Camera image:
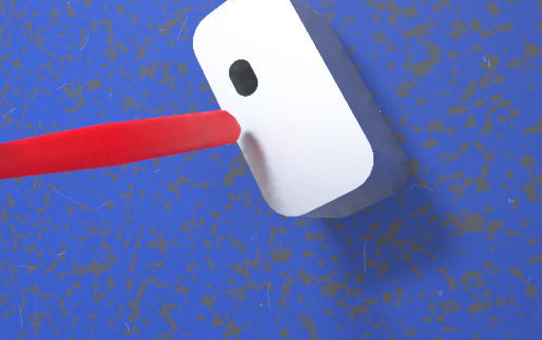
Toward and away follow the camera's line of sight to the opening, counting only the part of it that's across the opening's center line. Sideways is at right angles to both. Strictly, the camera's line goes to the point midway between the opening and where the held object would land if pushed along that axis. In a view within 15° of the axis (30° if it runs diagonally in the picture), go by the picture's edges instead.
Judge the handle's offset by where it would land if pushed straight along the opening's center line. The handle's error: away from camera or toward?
Toward the camera.

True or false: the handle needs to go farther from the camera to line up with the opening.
True

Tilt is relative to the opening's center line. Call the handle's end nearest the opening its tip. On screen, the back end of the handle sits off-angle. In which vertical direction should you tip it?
Up

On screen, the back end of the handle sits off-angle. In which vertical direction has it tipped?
Down

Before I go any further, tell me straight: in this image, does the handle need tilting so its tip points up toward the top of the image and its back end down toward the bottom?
No

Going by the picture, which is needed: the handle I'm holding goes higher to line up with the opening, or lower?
higher

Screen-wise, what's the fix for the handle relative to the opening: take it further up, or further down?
Take it further up on the screen.

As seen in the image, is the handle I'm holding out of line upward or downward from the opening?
downward
